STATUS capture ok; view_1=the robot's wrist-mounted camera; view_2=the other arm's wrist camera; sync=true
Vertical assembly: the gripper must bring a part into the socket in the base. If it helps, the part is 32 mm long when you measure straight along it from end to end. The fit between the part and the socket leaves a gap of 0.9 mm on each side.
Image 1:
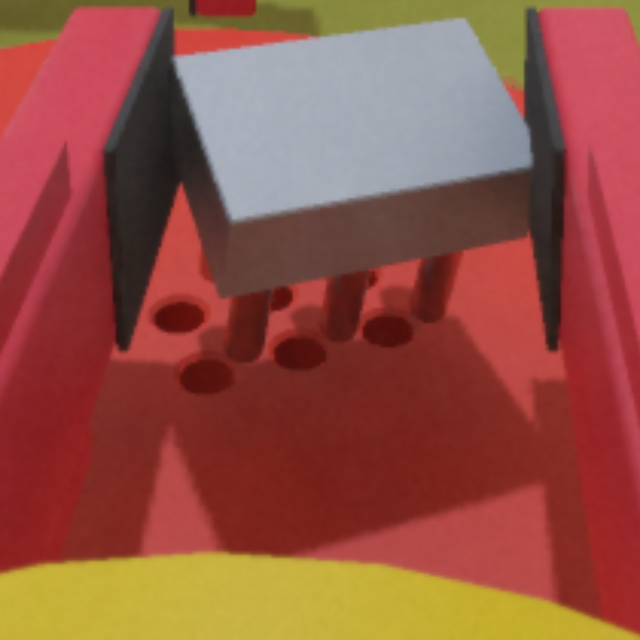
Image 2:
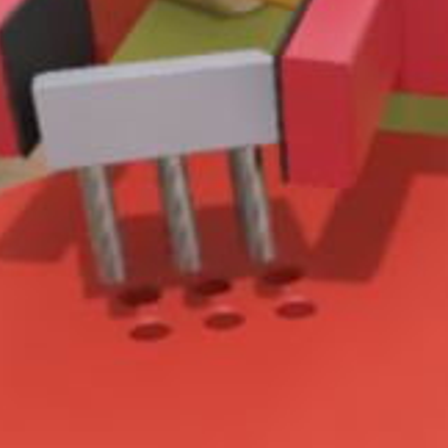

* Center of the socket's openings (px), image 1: [283, 320]
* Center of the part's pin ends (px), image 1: [322, 288]
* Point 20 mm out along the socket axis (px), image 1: [284, 187]
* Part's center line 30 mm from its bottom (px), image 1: [356, 120]
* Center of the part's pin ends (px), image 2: [186, 261]
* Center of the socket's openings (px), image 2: [218, 300]
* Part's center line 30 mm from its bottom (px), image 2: [155, 78]
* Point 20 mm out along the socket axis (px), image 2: [204, 191]
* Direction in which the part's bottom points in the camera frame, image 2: [0.09, 0.94, 0.34]
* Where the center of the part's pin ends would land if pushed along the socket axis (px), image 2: [191, 295]
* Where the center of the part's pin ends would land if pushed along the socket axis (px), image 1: [321, 328]
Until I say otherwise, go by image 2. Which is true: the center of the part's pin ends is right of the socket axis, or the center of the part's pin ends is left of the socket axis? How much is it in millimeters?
Left, 4.3 mm
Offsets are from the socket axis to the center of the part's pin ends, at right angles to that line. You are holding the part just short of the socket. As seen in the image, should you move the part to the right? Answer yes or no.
Yes
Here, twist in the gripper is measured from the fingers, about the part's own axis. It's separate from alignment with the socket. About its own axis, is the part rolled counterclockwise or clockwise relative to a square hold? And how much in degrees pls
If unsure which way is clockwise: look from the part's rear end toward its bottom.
Counterclockwise, 21°
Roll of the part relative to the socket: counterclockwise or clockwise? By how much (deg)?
Clockwise, 2°
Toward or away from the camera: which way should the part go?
Toward the camera
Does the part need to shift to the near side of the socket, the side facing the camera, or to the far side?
near
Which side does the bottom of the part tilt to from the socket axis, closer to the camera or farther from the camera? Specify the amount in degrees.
Closer, 16°
